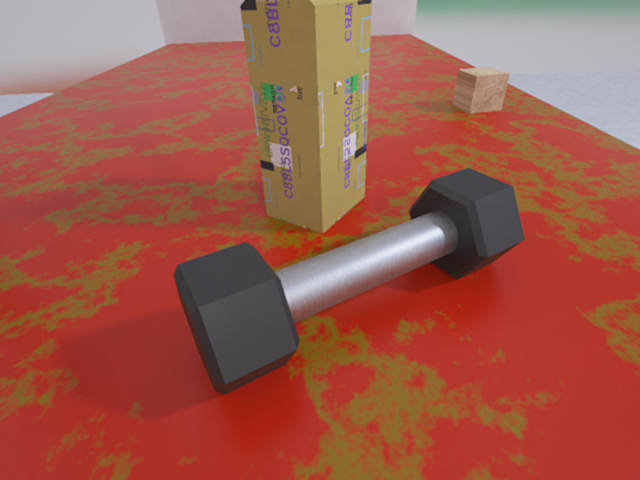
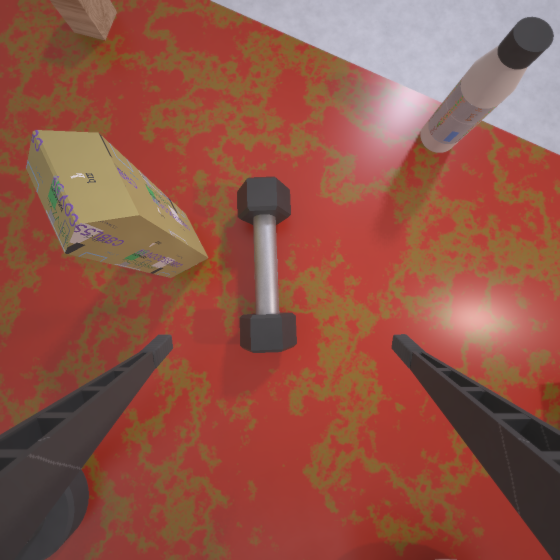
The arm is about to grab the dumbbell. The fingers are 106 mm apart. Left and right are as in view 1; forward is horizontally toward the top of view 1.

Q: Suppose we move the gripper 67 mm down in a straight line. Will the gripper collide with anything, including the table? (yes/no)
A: no
